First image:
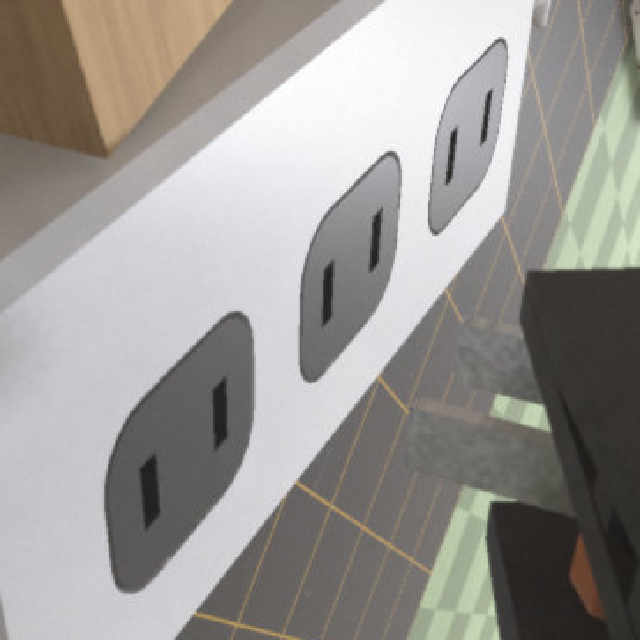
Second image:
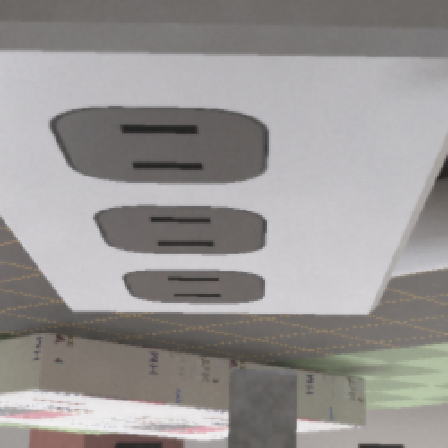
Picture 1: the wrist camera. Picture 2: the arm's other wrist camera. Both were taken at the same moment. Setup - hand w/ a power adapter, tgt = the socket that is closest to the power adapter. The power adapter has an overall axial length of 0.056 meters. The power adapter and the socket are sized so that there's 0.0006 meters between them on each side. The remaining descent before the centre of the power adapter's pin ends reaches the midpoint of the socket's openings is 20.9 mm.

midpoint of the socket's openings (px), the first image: (186, 451)
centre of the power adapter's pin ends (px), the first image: (434, 388)
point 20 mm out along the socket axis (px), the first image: (387, 521)
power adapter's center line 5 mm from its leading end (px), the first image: (493, 404)
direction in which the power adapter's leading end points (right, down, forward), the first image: [-0.90, -0.27, 0.35]
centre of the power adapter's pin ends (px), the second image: (263, 375)
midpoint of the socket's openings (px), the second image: (163, 148)
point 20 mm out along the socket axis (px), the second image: (152, 355)
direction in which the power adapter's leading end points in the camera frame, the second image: [0.02, -0.91, 0.41]
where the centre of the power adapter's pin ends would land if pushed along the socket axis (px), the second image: (267, 166)
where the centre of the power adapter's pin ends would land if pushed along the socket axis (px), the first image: (215, 323)
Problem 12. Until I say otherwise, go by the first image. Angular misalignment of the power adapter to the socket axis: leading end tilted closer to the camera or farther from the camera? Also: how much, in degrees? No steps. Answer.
closer, 2.7°
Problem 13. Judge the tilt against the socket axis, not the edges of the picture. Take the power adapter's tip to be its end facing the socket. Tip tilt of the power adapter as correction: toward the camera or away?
As correction, the tip should be tilted 2.7° away from the camera.
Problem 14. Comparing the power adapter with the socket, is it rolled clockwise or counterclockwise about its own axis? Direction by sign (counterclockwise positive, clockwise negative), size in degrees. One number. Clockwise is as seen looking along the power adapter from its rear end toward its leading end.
0.0
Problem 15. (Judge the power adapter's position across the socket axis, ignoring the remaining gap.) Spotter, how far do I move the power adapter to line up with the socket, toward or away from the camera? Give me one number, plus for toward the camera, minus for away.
-2.5 mm
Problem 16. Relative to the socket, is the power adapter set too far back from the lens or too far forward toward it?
Too far forward toward the lens, 2.5 mm.
